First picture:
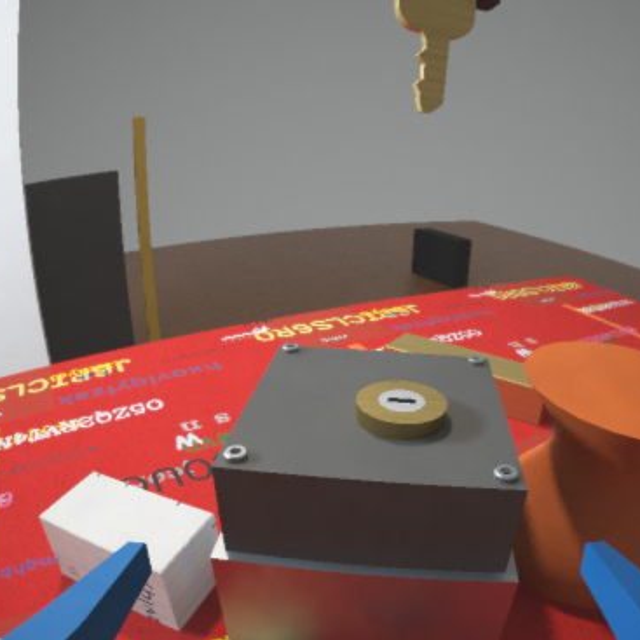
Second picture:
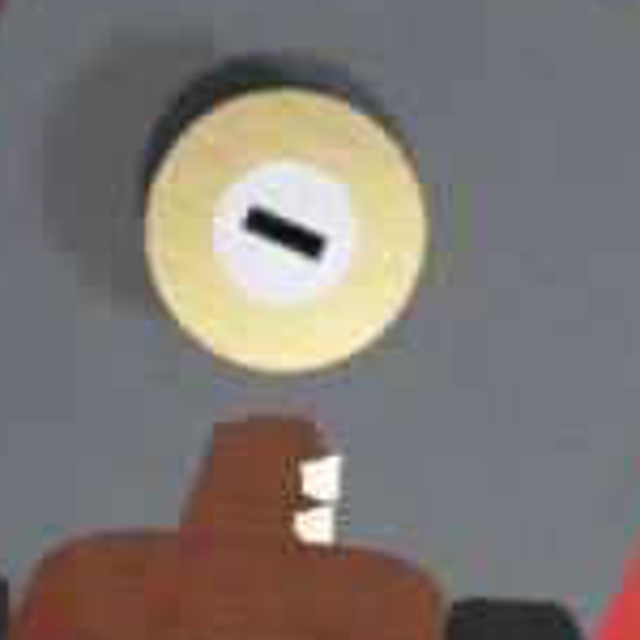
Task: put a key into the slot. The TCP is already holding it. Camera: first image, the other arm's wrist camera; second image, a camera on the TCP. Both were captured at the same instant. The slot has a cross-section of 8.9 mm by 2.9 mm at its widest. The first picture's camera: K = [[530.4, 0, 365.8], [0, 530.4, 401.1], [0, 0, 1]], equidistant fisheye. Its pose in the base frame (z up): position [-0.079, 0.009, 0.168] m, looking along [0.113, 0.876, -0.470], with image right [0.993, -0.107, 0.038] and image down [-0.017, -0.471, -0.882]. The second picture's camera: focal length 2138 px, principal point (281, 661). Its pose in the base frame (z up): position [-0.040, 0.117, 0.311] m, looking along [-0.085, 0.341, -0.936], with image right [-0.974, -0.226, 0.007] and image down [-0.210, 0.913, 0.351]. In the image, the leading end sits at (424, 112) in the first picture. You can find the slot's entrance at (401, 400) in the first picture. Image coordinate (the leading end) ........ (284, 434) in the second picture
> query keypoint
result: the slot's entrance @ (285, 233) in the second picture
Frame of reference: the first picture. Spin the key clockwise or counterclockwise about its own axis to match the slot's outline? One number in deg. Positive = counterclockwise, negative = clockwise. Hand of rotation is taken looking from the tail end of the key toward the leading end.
-20
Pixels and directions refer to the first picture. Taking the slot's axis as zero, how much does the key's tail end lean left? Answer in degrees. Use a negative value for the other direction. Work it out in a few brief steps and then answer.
Leading end at (424, 112)
30 mm back along its center line: (435, 9)
If it were straight, that would be at (430, 5)
The difference has a component of 5.8 px right
At about 3.85 px/mm, that's 5.8 / 3.85 = 1.5 mm
Its tail end leans asin(1.5 / 30) = 3° that way, so its leading end points left
Final answer: -3
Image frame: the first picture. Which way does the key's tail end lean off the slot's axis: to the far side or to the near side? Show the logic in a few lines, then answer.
If it were straight, the key would be seen about 94° from end-on
It's seen about 100° from end-on
Its tail end leans 100 - 94 = 6° to the far side, so its leading end points to the near side
Final answer: far side
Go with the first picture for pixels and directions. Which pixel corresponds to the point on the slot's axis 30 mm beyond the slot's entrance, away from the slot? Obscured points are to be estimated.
(408, 307)
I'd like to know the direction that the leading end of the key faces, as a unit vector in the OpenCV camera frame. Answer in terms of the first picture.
[-0.10, 0.92, 0.37]
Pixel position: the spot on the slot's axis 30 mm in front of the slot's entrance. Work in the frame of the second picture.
(287, 288)
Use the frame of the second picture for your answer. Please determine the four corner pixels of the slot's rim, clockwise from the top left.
(250, 202), (330, 237), (318, 263), (239, 229)
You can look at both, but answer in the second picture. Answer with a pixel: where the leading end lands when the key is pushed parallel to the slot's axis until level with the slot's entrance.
(278, 224)
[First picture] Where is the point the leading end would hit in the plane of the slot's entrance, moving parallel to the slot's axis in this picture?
(405, 401)
